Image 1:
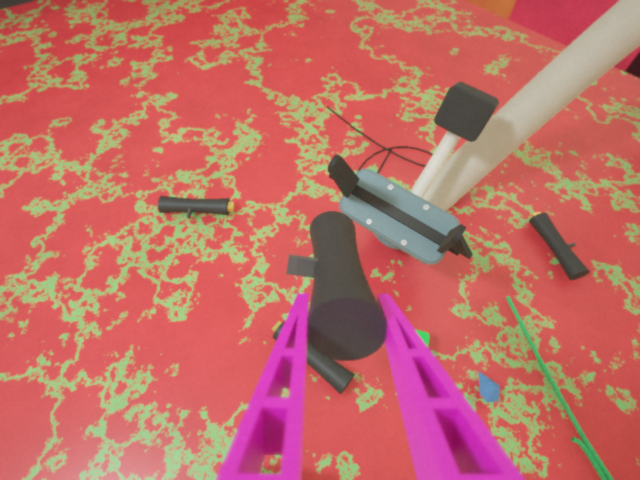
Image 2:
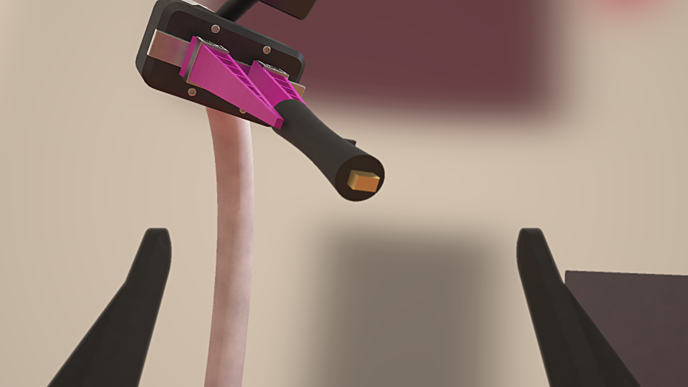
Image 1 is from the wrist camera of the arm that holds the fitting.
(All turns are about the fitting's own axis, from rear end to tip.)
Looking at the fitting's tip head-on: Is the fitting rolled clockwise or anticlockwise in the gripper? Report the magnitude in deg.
anticlockwise, 9 degrees
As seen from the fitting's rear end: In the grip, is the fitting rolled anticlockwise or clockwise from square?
clockwise
